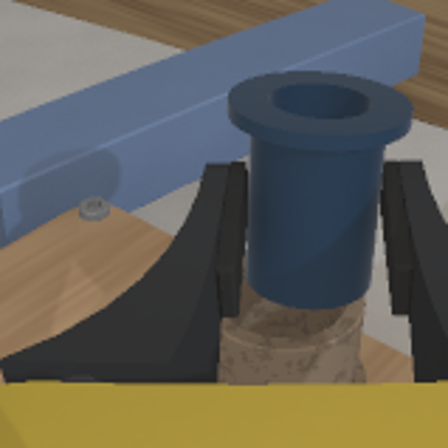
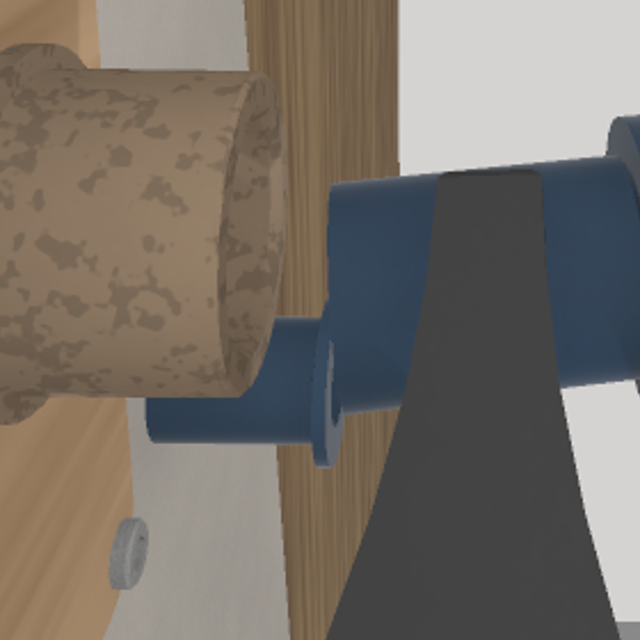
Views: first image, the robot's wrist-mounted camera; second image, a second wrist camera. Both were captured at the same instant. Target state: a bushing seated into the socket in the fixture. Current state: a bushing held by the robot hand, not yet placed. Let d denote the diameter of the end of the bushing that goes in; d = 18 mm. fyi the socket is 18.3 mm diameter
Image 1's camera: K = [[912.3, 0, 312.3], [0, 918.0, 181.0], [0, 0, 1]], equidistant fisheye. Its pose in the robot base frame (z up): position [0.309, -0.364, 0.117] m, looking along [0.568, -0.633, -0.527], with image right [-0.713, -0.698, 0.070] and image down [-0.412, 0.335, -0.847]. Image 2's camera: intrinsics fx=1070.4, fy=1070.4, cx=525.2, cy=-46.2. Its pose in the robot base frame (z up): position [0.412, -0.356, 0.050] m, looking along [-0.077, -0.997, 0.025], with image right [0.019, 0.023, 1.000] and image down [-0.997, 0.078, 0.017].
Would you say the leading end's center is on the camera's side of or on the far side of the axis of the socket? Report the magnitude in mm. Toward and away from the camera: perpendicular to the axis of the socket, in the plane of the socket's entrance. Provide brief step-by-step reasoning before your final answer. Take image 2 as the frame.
Image 2: leading end at [340, 295], socket at [257, 228]
Image 1: leading end at [308, 275], socket at [281, 293]
Let g be the gap along the axis, d the offset away from image 2's camera, and s the offset downward in image 2
s ≈ 5.1 mm
In image 2 it looks 6.9 mm out along the axis: 0.98 g + 0.21 d - 0.01 s = 6.9
In image 1 it looks 3.6 mm across the axis (right is positive): 0.9 d + 0.43 s = 3.6
Solving: g = 6.8 mm, d = 1.6 mm
So: far side, 1.6 mm
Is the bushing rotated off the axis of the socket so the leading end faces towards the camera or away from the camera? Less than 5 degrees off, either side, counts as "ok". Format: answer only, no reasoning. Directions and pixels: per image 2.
ok
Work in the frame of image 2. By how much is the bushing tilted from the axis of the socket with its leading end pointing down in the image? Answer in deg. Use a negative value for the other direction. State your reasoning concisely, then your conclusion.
Leading end at [340, 295]
20 mm back along its center line: [582, 268]
If it were straight, that would be at [585, 297]
The difference has a component of 28.9 px up in the image
At about 12.68 px/mm, that's 28.9 / 12.68 = 2.3 mm
Its back end leans asin(2.3 / 20) = 7° that way, so its leading end points down in the image
So: 7
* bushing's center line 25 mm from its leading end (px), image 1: [320, 109]
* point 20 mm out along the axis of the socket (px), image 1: [289, 179]
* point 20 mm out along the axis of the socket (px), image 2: [503, 231]
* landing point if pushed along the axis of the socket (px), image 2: [256, 294]
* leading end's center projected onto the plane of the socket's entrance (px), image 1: [305, 311]
